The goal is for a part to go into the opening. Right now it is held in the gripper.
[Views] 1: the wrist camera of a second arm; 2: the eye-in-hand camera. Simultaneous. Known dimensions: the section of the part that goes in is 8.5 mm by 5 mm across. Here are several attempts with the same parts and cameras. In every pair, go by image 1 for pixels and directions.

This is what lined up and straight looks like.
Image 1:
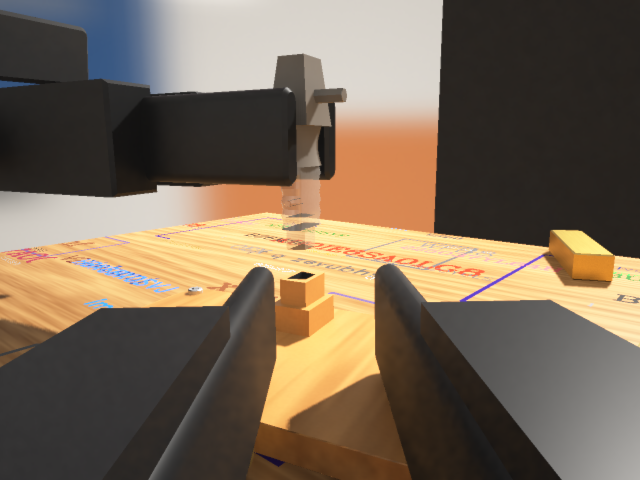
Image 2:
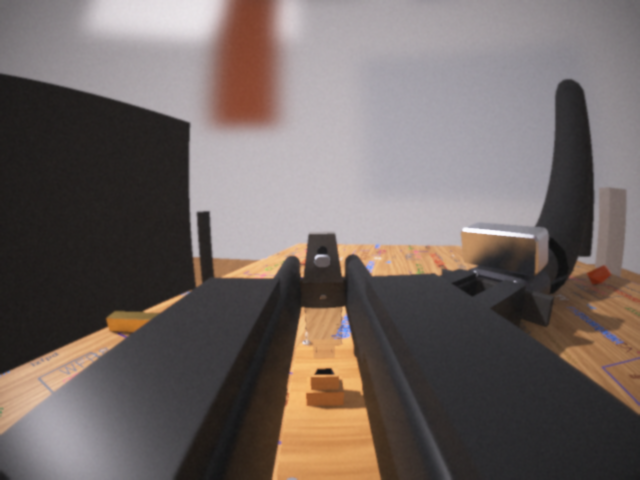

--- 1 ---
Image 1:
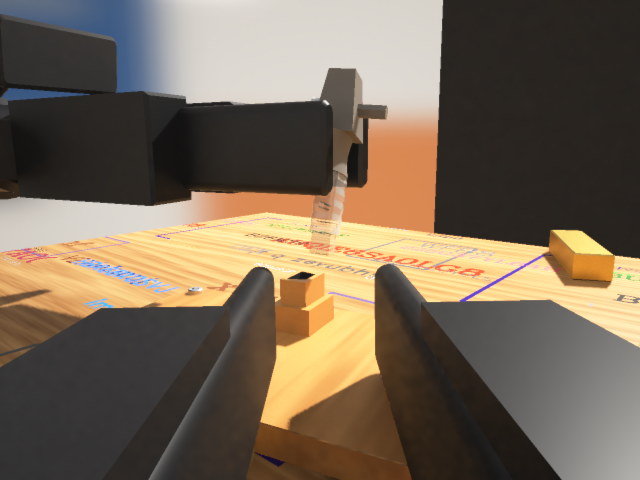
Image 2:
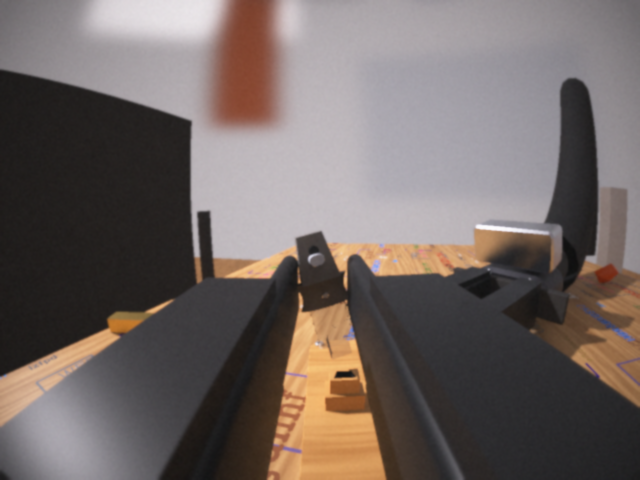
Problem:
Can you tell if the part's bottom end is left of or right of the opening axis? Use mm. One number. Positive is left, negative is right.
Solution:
-5

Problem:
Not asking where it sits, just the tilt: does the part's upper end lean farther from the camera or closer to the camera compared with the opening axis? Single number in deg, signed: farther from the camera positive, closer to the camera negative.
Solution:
11

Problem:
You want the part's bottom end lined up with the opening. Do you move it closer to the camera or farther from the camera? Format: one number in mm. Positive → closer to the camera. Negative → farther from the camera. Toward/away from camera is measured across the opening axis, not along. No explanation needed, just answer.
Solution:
-1
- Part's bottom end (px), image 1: [322, 254]
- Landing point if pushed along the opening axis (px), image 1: [322, 277]
